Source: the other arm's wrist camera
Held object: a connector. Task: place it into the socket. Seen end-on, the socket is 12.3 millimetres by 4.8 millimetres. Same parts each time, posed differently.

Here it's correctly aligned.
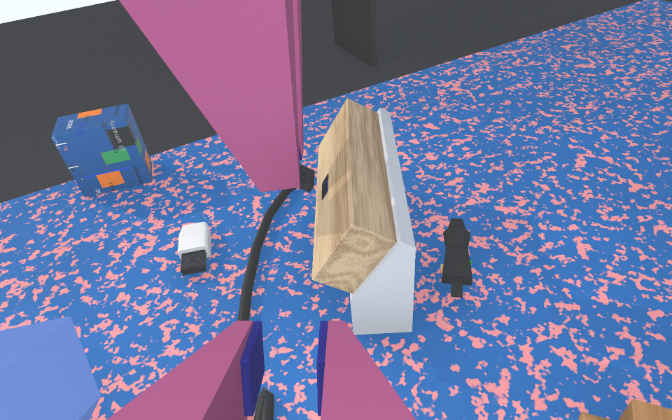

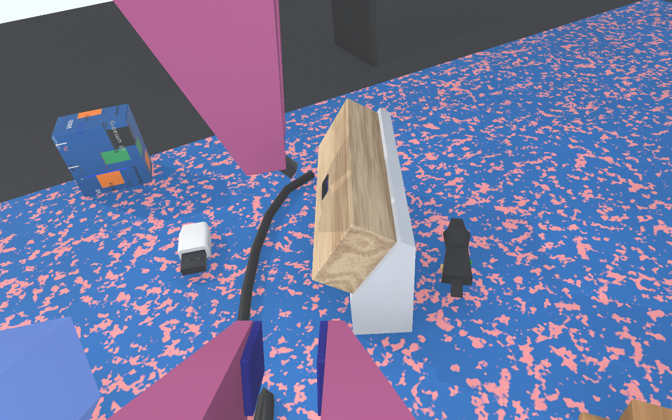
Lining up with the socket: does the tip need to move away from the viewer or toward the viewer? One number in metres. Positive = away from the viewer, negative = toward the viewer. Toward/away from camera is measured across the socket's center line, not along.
-0.0020
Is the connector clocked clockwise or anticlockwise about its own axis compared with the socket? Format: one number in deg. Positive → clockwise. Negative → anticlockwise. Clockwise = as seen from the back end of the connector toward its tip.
-14.9
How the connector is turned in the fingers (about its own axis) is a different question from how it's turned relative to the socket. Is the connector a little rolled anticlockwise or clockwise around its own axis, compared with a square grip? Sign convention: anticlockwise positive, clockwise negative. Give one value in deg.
13.3
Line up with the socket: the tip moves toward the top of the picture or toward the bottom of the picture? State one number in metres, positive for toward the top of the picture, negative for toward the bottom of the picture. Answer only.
-0.0013
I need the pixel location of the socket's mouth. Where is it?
x=325, y=186
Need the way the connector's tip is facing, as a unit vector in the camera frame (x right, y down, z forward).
[0.78, 0.55, 0.29]

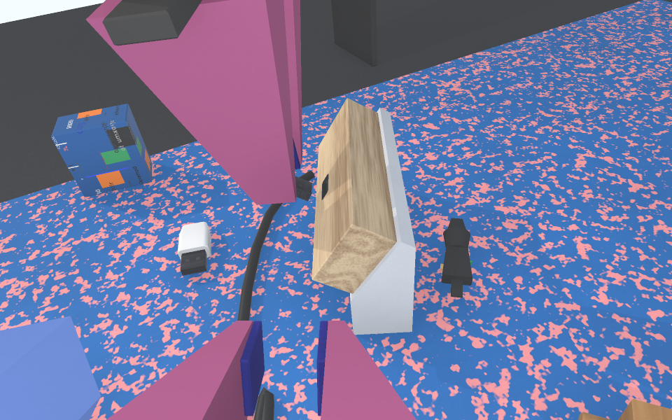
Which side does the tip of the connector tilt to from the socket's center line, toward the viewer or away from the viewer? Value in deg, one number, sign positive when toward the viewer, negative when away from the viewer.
5.7
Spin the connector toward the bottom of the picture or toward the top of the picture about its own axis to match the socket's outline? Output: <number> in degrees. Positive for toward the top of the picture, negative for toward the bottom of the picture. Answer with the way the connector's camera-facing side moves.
-13.1
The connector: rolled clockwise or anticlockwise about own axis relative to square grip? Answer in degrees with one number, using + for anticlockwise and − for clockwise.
19.2
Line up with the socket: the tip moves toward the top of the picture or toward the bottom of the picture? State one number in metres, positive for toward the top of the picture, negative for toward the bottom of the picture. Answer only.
0.0048
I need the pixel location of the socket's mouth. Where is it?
x=325, y=186
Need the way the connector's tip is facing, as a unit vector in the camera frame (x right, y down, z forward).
[0.91, 0.36, 0.22]

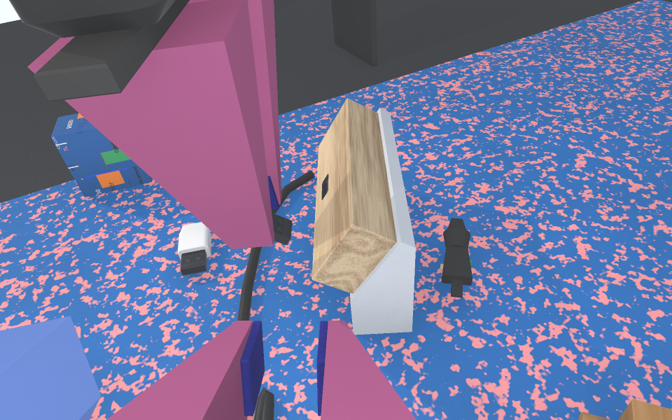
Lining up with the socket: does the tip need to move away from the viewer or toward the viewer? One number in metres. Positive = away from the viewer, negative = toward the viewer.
0.0098
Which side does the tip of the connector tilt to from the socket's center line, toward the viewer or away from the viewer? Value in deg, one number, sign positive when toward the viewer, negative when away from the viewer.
0.0
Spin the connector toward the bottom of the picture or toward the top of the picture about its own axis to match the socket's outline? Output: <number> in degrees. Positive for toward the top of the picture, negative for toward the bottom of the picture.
-1.8
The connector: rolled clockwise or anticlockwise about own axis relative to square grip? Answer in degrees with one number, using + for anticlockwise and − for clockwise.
5.5
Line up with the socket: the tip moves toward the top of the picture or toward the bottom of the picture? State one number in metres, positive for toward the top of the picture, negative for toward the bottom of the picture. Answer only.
0.0248
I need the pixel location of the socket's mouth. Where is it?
x=325, y=186
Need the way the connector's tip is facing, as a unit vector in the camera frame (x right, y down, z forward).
[0.88, 0.35, 0.31]

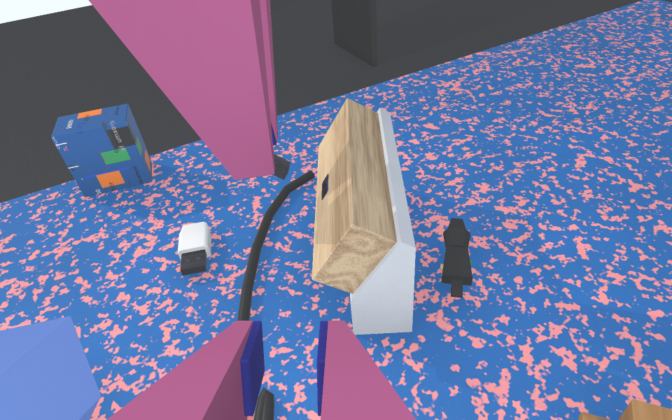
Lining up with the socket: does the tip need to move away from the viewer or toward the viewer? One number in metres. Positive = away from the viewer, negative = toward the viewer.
0.0000
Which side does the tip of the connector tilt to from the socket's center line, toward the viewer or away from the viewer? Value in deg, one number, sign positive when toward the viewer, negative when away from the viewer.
4.7
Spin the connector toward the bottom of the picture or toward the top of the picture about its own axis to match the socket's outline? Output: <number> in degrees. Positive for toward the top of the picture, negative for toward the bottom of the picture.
-11.1
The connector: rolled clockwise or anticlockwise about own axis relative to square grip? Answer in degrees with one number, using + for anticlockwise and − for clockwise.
11.0
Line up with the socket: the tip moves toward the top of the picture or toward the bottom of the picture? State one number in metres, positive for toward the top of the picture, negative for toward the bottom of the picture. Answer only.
0.0000
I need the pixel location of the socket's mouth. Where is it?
x=325, y=186
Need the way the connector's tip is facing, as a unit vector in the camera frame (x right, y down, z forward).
[0.88, 0.42, 0.24]

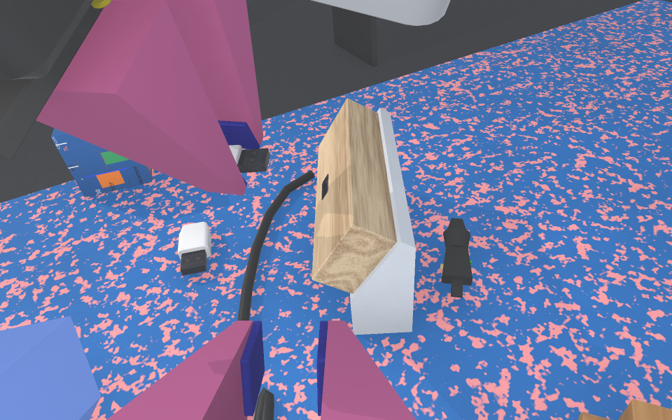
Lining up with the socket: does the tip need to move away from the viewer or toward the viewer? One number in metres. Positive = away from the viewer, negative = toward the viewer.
0.0008
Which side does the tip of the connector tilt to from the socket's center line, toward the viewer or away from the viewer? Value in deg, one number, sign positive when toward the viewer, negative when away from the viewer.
20.8
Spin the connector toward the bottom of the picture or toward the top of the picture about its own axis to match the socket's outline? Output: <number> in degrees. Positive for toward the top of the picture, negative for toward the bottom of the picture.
0.9
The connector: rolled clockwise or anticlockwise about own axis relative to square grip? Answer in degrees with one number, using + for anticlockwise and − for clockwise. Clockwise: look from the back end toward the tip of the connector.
22.9
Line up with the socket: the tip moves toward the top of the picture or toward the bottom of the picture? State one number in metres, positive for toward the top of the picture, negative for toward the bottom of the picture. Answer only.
-0.0013
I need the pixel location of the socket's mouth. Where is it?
x=325, y=186
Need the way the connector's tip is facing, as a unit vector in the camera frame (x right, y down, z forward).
[1.00, -0.06, -0.06]

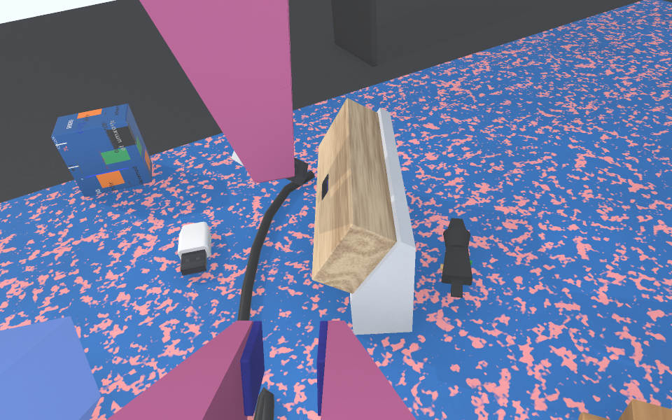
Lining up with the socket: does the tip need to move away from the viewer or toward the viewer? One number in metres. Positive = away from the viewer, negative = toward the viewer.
0.0010
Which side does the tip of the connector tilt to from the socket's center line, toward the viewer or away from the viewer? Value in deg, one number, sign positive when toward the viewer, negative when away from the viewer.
2.4
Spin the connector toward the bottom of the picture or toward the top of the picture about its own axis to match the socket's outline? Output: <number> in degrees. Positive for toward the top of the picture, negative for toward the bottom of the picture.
0.7
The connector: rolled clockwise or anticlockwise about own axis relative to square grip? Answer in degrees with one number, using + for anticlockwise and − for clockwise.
-7.1
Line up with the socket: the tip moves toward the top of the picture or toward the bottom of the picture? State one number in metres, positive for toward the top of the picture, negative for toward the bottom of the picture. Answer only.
-0.0016
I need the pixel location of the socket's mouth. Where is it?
x=325, y=186
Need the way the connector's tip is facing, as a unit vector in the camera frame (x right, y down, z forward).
[0.89, 0.37, 0.27]

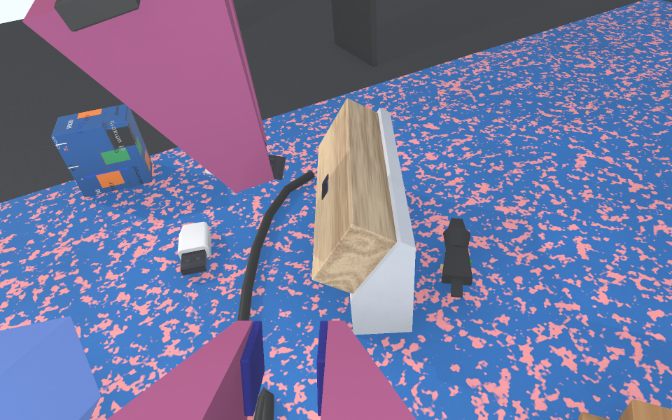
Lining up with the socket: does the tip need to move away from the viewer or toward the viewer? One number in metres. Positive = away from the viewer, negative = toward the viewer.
0.0027
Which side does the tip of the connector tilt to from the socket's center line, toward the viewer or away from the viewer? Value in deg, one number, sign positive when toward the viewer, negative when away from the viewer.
12.6
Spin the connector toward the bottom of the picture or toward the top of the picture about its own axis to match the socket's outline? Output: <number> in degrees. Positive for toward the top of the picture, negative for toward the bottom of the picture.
0.0
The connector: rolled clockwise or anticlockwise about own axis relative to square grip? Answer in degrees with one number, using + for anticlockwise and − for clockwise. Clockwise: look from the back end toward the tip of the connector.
4.2
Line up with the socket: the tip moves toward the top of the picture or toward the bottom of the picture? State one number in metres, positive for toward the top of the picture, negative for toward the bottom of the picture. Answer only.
-0.0005
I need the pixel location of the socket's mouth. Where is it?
x=325, y=186
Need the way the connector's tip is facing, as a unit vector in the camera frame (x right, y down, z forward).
[0.99, 0.13, 0.08]
